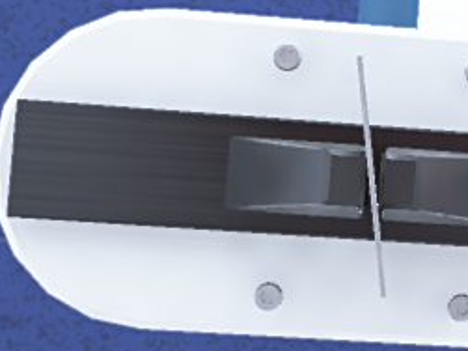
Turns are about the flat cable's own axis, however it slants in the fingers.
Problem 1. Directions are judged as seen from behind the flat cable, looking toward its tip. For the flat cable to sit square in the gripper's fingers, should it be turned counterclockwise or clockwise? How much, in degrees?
10.0° counterclockwise
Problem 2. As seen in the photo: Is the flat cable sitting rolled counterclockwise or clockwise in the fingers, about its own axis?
counterclockwise
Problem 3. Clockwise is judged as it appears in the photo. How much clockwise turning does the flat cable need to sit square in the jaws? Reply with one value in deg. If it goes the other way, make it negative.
+10.0
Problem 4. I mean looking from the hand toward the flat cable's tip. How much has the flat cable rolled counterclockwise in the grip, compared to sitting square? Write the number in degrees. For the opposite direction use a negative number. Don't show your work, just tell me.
-10.0
